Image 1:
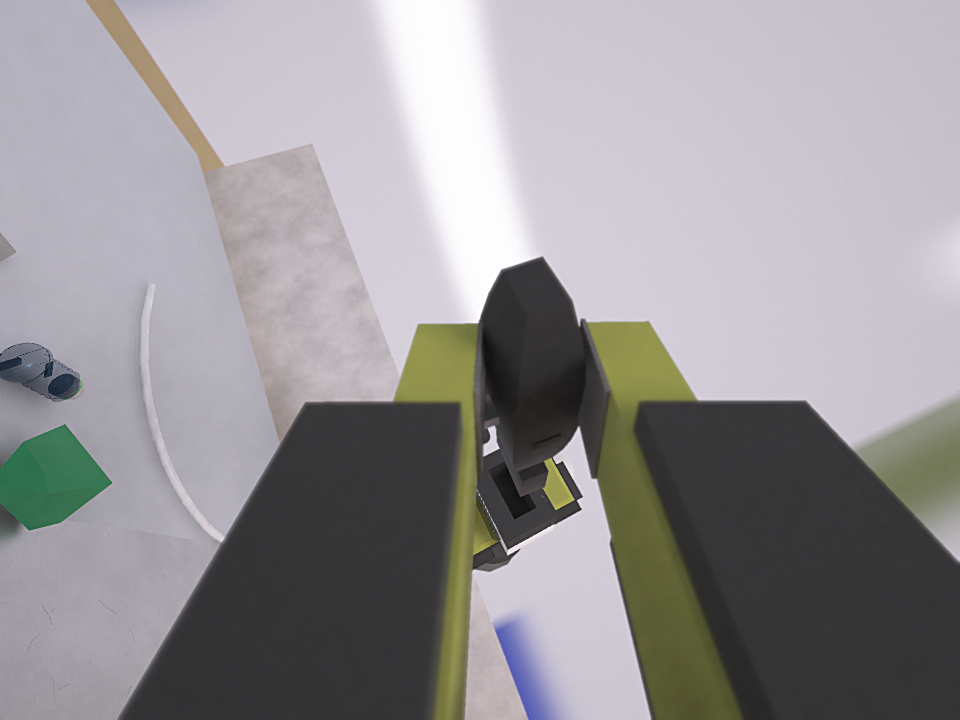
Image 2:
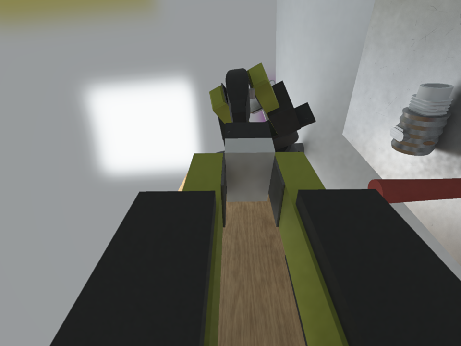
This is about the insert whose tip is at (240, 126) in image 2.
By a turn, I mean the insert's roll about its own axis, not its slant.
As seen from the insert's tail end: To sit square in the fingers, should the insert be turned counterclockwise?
No
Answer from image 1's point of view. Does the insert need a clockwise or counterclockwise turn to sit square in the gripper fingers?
Clockwise
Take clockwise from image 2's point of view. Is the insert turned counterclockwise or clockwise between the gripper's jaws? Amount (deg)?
22° clockwise
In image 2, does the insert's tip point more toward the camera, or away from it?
Toward
